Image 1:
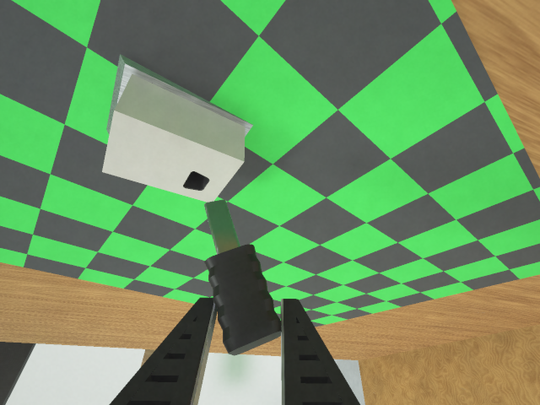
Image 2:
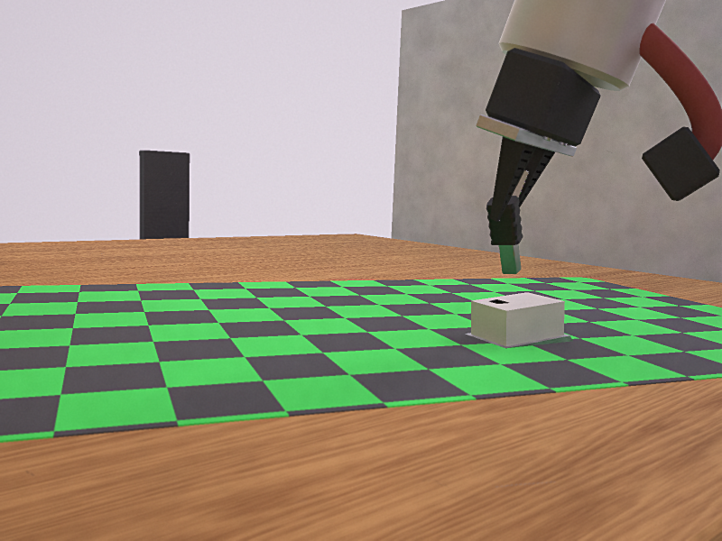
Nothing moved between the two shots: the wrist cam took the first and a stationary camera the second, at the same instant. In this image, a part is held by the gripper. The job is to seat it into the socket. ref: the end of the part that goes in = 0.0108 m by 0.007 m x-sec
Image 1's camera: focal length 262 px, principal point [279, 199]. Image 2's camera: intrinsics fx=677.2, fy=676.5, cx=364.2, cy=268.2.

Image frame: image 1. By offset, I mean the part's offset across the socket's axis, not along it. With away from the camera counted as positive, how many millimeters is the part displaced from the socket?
-13.5 mm
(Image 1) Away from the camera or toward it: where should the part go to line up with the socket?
Away from it
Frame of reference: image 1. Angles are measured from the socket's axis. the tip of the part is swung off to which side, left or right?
left
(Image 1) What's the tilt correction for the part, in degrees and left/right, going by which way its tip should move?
17° right
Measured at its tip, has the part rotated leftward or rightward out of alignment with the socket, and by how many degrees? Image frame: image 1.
Leftward, 17°
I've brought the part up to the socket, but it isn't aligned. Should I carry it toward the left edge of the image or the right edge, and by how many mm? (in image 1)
The left edge, 8.4 mm
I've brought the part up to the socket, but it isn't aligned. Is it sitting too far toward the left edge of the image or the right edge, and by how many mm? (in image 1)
The right edge, 8.4 mm
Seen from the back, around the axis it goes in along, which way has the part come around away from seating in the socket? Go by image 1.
Counterclockwise
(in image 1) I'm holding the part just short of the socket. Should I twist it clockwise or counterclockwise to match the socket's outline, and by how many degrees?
Clockwise, 35 degrees.
